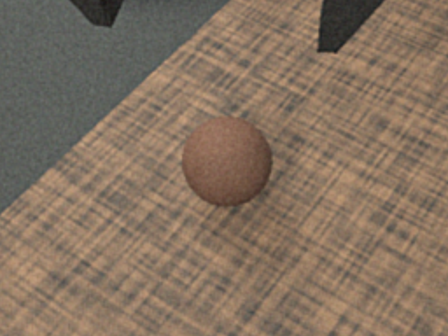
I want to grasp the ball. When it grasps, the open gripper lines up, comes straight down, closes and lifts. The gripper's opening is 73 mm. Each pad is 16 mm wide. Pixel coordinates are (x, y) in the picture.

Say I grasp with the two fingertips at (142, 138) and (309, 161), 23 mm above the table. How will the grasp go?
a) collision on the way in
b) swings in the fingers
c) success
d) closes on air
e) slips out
c
